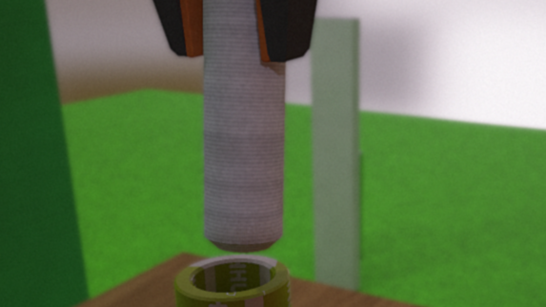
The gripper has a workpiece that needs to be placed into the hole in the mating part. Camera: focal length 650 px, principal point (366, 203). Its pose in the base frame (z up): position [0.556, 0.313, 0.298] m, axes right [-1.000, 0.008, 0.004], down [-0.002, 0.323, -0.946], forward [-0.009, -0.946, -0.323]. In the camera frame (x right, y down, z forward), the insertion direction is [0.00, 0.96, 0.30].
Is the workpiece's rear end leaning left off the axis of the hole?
no

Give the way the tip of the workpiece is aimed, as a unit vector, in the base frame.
[0.04, 0.13, -0.99]

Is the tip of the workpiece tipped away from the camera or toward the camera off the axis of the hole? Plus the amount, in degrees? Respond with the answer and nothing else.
toward, 5 deg

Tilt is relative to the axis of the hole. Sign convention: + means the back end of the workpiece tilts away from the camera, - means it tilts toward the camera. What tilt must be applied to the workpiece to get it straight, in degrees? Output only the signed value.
-5

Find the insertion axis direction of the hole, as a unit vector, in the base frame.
[0.00, 0.03, -1.00]

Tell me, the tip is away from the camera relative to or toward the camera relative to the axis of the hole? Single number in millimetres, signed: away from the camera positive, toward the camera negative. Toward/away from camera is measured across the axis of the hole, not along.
-0.5

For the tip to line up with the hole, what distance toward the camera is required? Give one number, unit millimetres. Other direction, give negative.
-0.5
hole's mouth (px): (232, 274)
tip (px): (243, 245)
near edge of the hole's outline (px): (233, 291)
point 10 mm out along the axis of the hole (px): (229, 219)
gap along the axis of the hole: 5.4 mm
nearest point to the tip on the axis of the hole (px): (230, 245)
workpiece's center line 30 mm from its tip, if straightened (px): (233, 67)
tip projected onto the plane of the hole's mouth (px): (245, 274)
